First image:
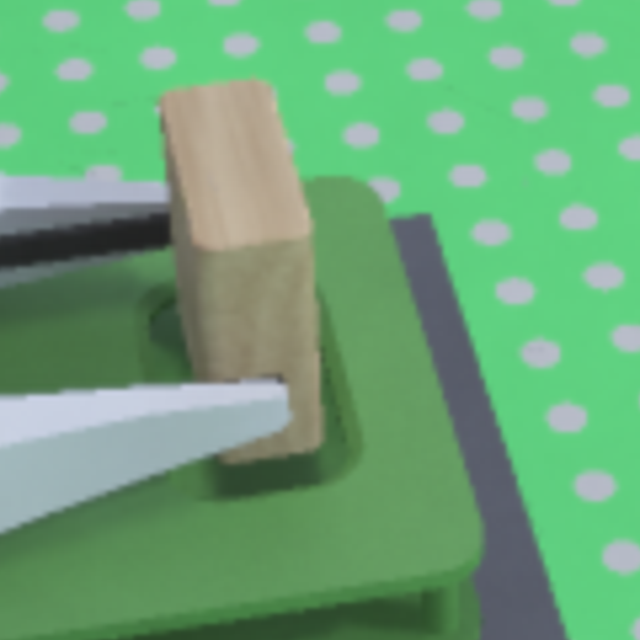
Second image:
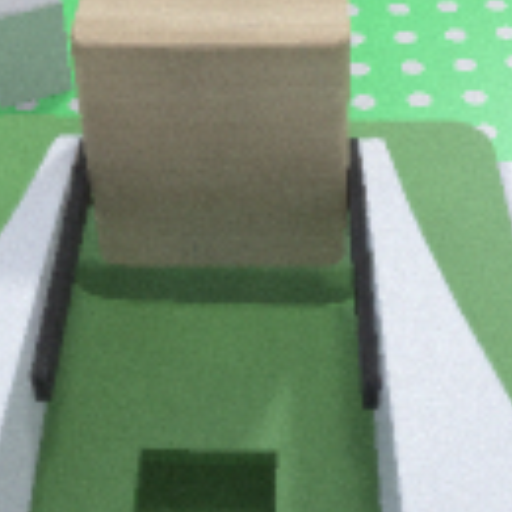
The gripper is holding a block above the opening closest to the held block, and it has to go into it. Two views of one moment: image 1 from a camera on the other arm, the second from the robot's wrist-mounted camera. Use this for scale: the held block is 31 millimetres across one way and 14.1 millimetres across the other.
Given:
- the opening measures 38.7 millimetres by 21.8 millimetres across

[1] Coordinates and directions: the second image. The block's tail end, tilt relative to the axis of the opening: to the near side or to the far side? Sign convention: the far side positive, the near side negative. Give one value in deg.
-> 0
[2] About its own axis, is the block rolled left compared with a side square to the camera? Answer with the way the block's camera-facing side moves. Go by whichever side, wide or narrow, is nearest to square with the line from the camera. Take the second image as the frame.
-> Yes
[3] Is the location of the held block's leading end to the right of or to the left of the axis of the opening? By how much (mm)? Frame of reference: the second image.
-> Right, 0.2 mm
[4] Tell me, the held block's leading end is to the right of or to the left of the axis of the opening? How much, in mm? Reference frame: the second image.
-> Right, 0.2 mm
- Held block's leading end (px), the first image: [250, 376]
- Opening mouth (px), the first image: [245, 379]
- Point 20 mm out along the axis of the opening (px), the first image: [237, 261]
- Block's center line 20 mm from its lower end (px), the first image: [240, 257]
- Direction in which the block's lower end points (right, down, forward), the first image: [0.01, 0.66, 0.75]
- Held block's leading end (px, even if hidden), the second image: [223, 230]
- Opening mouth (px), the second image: [222, 235]
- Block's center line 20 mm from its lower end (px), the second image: [216, 113]
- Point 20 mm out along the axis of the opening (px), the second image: [217, 118]
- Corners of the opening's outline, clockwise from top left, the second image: [86, 176], [367, 180], [377, 296], [61, 289]
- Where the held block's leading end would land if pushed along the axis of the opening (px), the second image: [223, 232]
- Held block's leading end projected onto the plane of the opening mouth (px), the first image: [250, 379]
